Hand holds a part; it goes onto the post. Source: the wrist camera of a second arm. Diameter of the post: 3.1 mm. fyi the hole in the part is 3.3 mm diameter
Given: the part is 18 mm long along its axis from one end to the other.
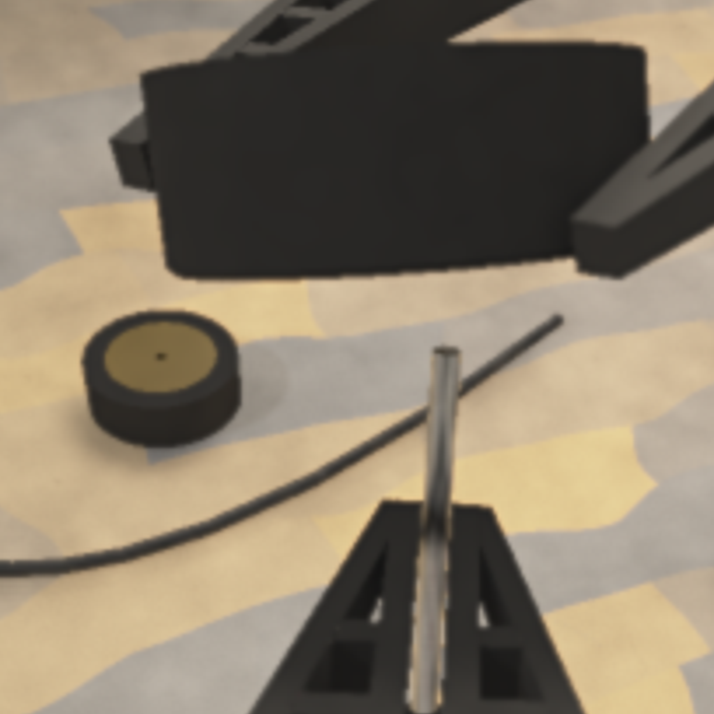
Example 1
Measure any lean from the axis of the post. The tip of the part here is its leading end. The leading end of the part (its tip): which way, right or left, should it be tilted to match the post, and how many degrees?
Left, 9°
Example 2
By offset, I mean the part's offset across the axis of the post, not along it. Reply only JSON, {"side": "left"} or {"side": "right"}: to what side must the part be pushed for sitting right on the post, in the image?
{"side": "right"}
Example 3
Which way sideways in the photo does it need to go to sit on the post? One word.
right
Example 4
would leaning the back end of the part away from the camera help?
no
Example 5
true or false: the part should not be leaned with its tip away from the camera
false
